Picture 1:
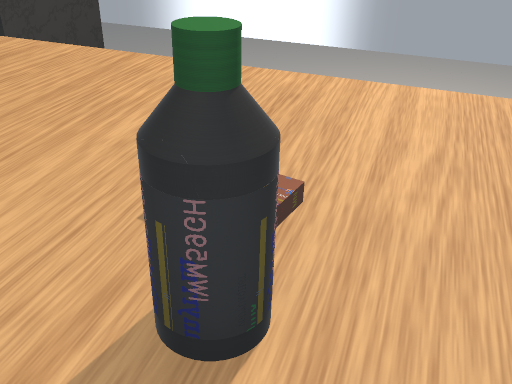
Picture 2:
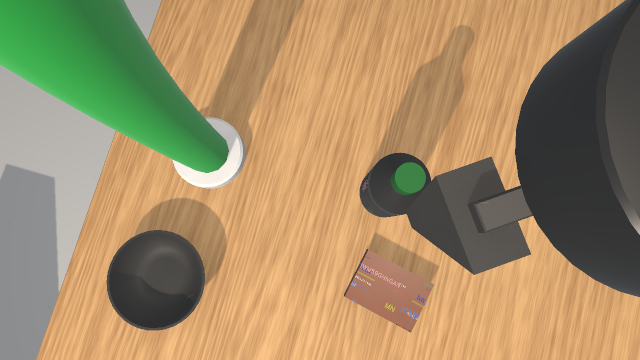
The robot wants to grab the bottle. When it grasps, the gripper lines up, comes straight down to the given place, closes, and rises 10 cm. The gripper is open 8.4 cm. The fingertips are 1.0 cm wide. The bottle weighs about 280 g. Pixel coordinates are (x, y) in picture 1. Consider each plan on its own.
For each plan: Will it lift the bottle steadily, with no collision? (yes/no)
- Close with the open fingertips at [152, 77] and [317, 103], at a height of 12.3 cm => no
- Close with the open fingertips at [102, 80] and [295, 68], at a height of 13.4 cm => yes
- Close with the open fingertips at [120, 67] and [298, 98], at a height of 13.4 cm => yes
